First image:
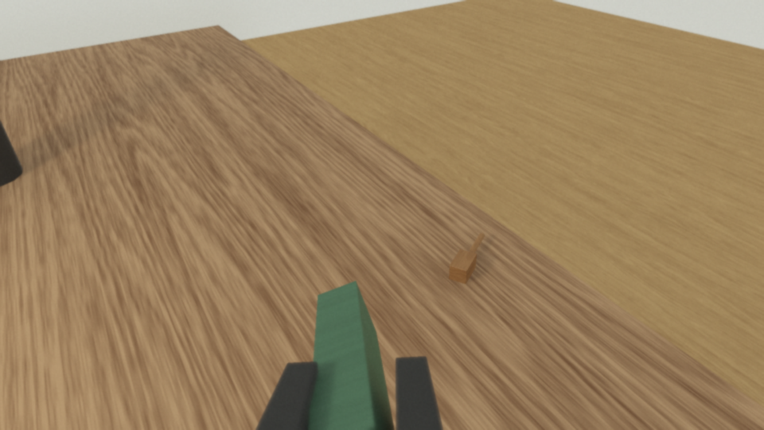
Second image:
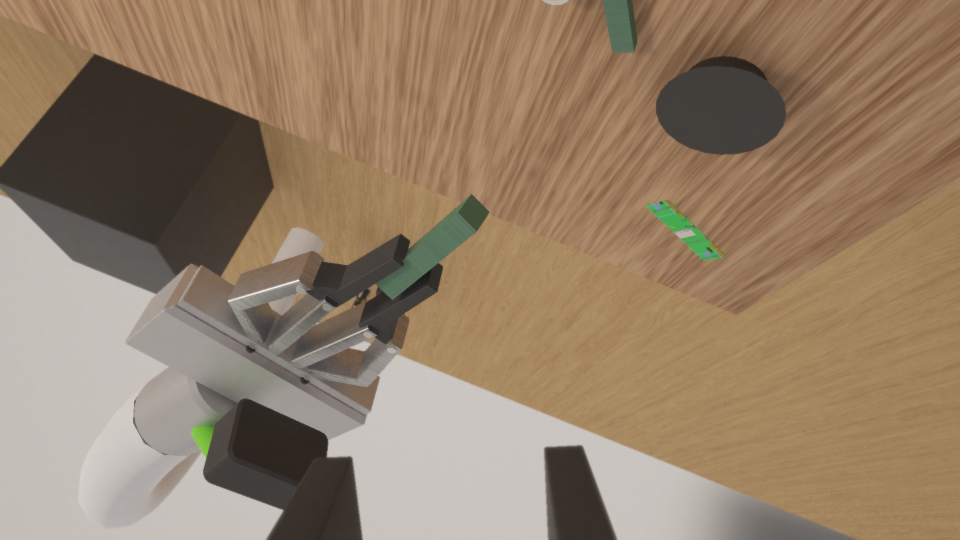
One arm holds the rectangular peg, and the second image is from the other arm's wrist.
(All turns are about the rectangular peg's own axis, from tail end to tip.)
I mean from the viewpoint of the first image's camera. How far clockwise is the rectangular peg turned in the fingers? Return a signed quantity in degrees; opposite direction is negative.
-16
